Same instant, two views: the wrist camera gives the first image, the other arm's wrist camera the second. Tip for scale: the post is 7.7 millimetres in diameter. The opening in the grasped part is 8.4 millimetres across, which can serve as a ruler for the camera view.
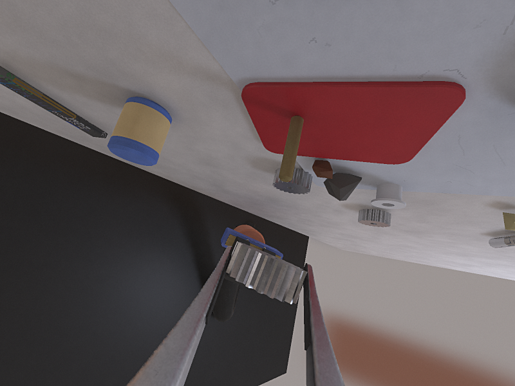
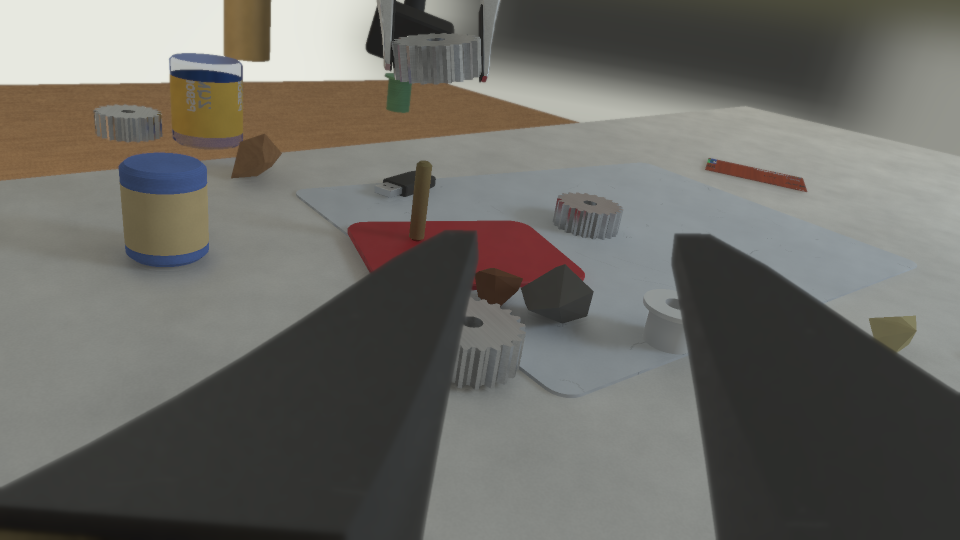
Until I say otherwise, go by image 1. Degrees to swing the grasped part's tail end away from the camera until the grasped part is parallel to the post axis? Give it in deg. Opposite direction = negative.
-1

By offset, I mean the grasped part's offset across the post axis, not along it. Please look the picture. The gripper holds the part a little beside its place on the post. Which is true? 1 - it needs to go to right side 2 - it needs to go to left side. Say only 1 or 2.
2

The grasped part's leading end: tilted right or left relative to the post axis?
Right

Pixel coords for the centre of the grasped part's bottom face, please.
[271, 256]

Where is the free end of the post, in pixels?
[284, 180]

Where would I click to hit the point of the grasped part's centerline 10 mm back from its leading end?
[264, 274]

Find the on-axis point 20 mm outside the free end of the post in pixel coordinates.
[277, 215]

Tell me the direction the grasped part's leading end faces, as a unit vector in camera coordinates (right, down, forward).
[0.39, -0.90, 0.19]

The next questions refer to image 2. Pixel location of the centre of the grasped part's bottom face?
[437, 75]

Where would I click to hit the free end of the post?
[424, 161]

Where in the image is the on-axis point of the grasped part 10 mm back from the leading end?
[436, 52]

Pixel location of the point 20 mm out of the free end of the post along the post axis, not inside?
[429, 120]

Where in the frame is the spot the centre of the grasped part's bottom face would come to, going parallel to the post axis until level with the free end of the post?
[428, 164]

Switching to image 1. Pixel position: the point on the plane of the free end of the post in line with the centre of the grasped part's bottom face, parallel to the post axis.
[286, 182]

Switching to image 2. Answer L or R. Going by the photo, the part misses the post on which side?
R

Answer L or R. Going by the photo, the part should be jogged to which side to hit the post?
L
